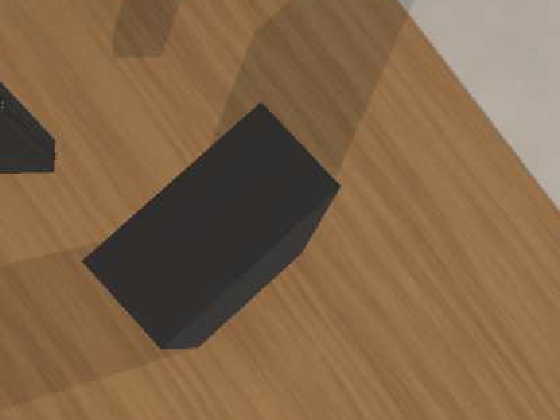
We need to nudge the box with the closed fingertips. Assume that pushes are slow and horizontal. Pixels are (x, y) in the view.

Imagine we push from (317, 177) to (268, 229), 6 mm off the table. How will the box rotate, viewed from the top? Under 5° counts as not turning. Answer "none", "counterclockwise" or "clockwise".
none
